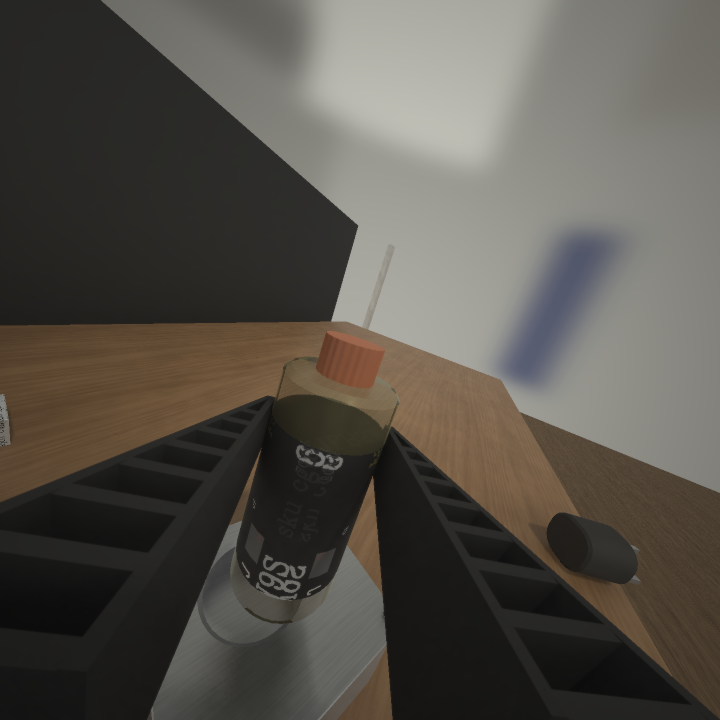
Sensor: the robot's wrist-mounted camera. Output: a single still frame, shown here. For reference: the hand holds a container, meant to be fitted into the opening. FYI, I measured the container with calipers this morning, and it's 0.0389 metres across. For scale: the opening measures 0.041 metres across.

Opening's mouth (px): (255, 580)
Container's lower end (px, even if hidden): (283, 567)
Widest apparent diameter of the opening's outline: 108 px
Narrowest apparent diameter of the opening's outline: 91 px
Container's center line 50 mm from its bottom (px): (318, 456)
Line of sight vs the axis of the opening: 33°
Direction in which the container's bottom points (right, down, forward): [-0.30, 0.93, 0.21]
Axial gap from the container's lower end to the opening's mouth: 26.3 mm
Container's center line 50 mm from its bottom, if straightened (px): (316, 462)
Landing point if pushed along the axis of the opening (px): (269, 612)
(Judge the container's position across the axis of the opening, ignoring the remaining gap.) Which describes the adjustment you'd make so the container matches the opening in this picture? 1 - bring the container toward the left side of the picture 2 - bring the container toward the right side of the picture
1
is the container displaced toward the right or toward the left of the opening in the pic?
toward the right
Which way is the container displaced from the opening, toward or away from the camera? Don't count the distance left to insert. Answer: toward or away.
toward
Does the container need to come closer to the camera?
No.
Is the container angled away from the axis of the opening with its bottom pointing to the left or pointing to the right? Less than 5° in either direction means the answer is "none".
none
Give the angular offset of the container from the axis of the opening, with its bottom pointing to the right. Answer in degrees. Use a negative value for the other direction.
0
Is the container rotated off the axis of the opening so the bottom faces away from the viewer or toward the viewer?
Toward
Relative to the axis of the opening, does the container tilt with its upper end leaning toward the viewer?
No
